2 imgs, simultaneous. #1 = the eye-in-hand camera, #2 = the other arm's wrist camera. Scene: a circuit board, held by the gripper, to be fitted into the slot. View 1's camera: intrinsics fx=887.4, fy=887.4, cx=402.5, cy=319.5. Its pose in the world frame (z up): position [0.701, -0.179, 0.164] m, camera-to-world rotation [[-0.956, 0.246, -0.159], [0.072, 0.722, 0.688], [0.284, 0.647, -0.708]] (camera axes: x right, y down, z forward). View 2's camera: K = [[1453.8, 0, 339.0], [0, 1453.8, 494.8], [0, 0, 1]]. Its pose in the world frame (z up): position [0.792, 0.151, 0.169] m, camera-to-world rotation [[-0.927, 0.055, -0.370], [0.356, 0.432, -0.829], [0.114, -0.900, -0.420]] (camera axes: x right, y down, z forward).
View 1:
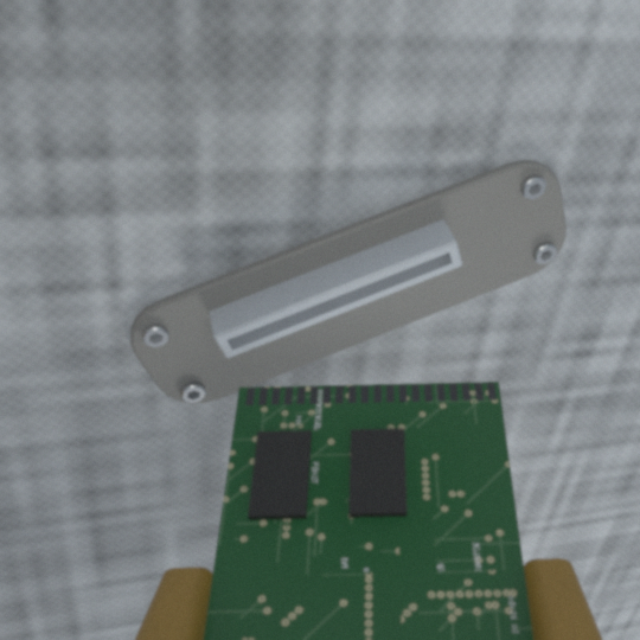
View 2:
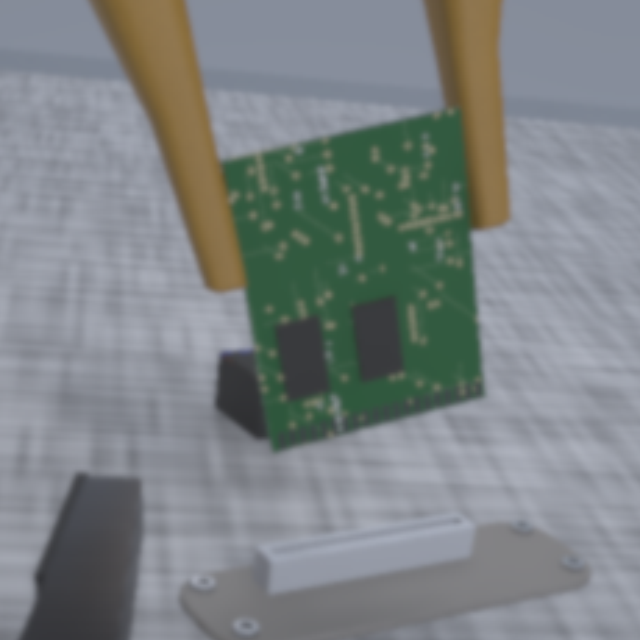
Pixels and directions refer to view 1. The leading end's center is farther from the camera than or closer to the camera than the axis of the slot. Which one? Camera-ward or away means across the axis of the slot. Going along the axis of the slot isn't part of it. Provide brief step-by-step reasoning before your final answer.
View 1: leading end at [369, 386], slot at [340, 301]
View 2: leading end at [379, 423], slot at [369, 534]
Let g be the gap along the axis, d the offset away from view 1's camera, and s the offset to the right in view 1
s ≈ -0.5 mm
In view 1 it looks 14.4 mm out along the axis: 0.67 g + 0.74 d = 14.4
In view 2 it looks 20.5 mm out along the axis: 0.9 g - 0.37 d + 0.25 s = 20.5
Solving: g = 22.5 mm, d = -0.9 mm
Answer: closer
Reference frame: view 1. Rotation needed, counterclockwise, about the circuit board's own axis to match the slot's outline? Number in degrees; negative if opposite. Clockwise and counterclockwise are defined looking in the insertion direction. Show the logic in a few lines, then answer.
Across its leading end, its midline runs from [241, 389] to [497, 384]
Matched to the slot, that would run from [248, 409] to [495, 363]
So it's rolled about 14° clockwise
Answer: 14
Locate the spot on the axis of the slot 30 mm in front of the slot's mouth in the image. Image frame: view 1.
[386, 423]
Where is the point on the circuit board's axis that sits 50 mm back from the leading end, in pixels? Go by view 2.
[346, 161]
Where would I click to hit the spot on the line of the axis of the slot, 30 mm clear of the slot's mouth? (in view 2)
[389, 388]
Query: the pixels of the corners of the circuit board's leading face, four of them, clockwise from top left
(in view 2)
[272, 450], [481, 394], [484, 398], [274, 454]
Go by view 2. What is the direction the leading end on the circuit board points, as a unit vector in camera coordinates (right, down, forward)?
[0.13, 0.85, 0.52]
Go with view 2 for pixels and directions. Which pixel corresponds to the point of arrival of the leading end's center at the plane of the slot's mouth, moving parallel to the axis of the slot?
[364, 532]
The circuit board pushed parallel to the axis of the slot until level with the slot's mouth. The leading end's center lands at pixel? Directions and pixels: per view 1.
[336, 298]
